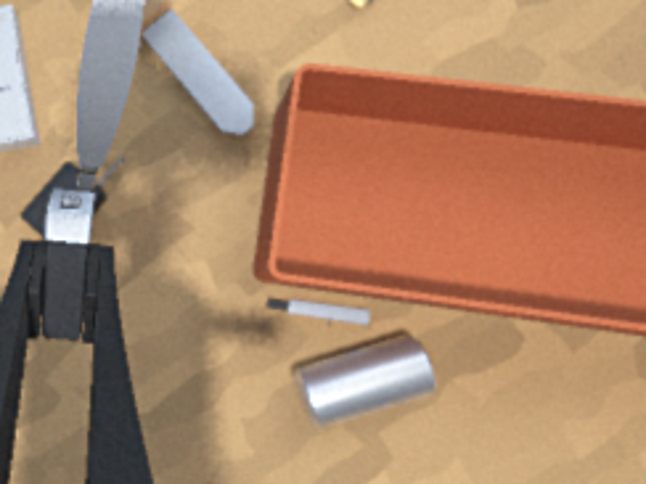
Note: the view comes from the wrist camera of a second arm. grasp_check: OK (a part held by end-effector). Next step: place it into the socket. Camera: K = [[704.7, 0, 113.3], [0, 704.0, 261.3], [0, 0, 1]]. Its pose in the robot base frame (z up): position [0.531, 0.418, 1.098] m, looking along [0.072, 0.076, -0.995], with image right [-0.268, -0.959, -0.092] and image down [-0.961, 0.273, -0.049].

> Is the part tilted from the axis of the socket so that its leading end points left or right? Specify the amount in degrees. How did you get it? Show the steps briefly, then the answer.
Leading end at (85, 186)
30 mm back along its center line: (112, 37)
If it were straight, that would be at (97, 37)
The difference has a component of 16.1 px right
At about 5.3 px/mm, that's 16.1 / 5.3 = 3.0 mm
Its tail end leans asin(3.0 / 30) = 6° that way, so its leading end points left
Final answer: left, 6 deg
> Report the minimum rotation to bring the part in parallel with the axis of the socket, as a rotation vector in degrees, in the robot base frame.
[-5, -5, 4]
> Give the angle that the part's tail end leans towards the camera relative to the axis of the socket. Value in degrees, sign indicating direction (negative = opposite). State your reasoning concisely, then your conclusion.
If it were straight, the part would be seen about 68° from end-on
It's seen about 74° from end-on
Its tail end leans 74 - 68 = 6° away from the camera, so its leading end points towards the camera
Final answer: -6
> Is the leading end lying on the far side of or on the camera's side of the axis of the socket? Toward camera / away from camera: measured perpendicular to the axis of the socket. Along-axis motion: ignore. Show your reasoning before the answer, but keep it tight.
Leading end at (85, 186), socket at (71, 202)
Gap along the axis ≈ 5.0 mm
Pushed straight in, it lands at (84, 208)
Its miss has a component of 4.9 px towards the camera
Scale that way ≈ 1.92 px/mm
Offset = 4.9 / 1.92 = 2.6 mm
Final answer: camera's side
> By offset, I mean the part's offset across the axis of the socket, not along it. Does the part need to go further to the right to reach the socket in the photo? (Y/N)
N
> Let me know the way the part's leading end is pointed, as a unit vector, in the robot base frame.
[-0.80, 0.46, -0.40]
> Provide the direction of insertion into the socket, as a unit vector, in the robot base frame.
[-0.78, 0.36, -0.51]
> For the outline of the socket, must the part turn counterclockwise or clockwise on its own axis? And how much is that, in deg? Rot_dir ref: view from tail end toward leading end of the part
Can't tell exactly from this view: probably between 29 deg clockwise and 8 deg counterclockwise. I'd look again from closer, or from another side.
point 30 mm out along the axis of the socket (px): (80, 59)
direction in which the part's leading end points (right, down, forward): [-0.19, 0.91, 0.37]
